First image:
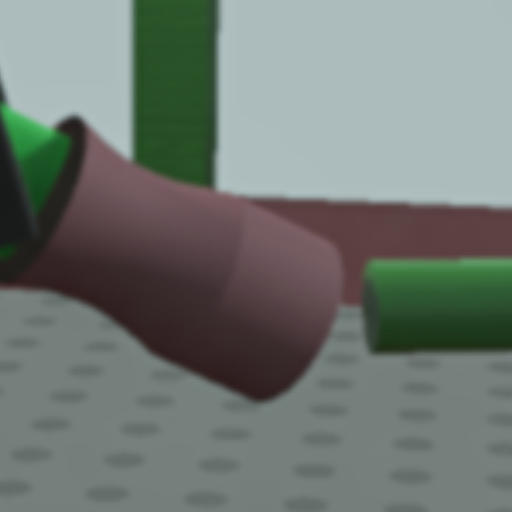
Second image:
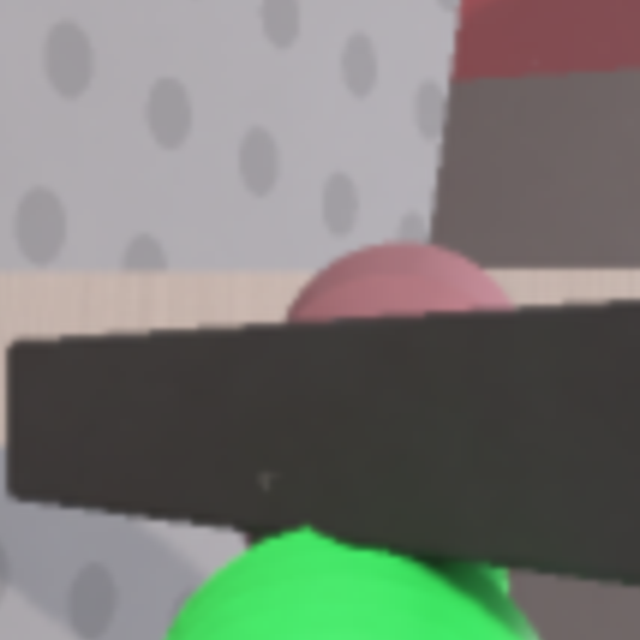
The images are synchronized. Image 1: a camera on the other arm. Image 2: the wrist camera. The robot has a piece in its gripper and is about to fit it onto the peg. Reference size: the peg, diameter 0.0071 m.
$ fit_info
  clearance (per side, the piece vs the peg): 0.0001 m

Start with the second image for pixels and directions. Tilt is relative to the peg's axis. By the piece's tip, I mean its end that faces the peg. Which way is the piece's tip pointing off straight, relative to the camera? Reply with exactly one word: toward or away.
away
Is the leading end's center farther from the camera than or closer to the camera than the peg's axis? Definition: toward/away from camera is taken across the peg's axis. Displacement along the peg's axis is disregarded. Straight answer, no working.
Farther
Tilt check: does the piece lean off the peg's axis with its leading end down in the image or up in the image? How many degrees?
Up, 14°
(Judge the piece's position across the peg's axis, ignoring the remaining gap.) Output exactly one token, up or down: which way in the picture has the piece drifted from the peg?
up
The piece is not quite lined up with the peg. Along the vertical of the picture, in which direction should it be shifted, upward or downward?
Downward
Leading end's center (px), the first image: (292, 322)
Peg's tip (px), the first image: (370, 308)
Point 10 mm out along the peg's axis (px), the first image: (239, 310)
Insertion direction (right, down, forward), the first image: [0.99, -0.01, 0.12]
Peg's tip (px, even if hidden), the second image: (480, 400)
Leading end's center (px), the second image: (402, 365)
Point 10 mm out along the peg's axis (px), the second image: (384, 404)
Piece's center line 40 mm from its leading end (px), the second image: (366, 618)
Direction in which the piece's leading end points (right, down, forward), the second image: [0.13, -0.19, 0.97]
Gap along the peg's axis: 6 mm
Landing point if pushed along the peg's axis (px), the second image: (455, 364)
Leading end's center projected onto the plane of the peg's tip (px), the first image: (365, 320)
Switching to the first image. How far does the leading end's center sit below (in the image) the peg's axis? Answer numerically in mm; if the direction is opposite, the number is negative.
+1
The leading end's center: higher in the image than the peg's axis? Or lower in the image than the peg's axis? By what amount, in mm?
Lower, 1 mm
